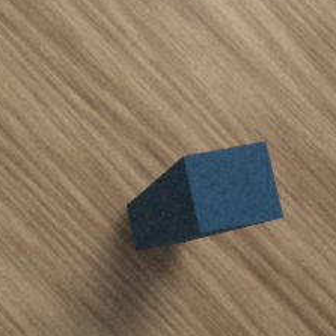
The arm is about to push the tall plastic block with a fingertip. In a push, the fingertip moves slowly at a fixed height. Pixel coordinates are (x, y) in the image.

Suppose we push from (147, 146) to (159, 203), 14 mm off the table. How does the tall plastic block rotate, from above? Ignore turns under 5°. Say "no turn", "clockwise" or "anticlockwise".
no turn
